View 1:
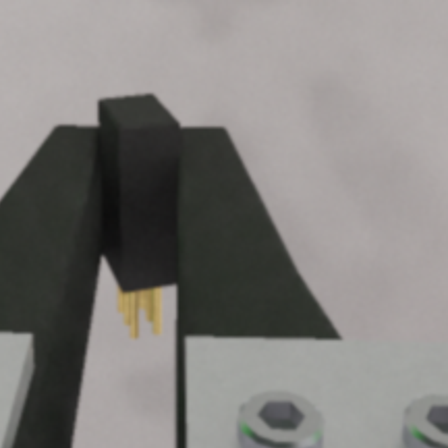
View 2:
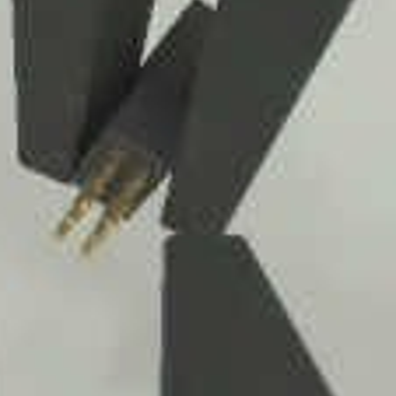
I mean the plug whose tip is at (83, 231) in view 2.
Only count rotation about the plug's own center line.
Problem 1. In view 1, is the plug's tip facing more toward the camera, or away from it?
Away
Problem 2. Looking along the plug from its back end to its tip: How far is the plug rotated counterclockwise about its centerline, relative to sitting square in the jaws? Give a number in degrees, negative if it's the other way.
18.7
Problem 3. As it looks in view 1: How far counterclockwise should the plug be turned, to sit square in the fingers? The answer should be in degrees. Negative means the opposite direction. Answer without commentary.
-18.7
